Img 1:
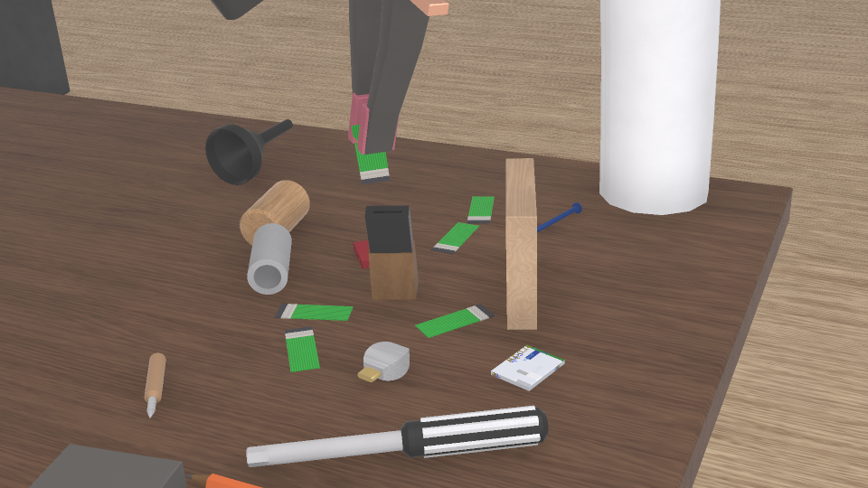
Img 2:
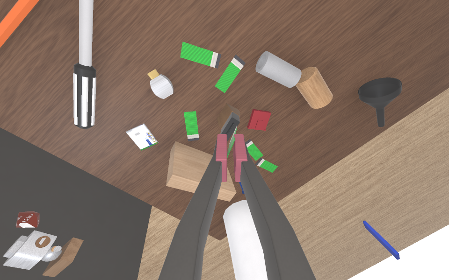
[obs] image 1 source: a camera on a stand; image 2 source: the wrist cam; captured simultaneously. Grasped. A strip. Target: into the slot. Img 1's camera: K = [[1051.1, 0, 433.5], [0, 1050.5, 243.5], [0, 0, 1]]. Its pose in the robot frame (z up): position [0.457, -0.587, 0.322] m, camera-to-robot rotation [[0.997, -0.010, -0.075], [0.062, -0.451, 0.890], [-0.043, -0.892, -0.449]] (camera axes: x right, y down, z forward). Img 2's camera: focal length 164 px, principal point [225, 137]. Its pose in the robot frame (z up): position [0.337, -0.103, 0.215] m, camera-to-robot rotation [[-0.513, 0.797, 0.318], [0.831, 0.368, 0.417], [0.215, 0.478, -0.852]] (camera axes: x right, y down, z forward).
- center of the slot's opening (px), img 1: [387, 211]
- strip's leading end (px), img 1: [376, 182]
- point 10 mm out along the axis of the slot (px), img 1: [385, 199]
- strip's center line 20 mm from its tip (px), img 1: [371, 157]
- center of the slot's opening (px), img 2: [229, 129]
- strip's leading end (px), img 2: [233, 133]
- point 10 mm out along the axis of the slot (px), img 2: [229, 132]
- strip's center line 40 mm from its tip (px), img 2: [230, 148]
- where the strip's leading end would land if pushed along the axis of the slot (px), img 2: [233, 127]
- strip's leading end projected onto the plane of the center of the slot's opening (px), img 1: [379, 208]
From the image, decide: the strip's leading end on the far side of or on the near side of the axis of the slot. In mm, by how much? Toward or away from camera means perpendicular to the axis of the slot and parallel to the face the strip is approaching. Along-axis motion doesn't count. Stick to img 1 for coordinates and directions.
far side, 3.3 mm
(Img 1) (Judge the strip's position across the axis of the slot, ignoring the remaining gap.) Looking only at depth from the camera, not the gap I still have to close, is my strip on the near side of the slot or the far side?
It's on the far side.
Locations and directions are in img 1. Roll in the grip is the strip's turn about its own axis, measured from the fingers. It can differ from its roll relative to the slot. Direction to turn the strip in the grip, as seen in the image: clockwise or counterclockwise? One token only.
counterclockwise
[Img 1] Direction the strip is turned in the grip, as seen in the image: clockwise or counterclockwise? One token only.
clockwise
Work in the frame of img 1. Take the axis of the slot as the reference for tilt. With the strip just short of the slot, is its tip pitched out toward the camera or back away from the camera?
Back away from the camera
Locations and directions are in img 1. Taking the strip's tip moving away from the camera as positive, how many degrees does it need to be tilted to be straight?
-4°
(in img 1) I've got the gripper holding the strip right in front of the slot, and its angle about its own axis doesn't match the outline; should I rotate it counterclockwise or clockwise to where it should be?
Rotate it 10° clockwise.
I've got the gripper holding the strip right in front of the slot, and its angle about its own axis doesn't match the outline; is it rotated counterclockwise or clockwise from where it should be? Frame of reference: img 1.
It's rotated 10° counterclockwise from where it should be.
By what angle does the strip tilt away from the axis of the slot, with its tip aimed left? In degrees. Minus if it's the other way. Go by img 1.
-2
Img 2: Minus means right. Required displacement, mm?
4.4 mm
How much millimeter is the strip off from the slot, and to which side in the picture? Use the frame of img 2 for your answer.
4.4 mm to the right
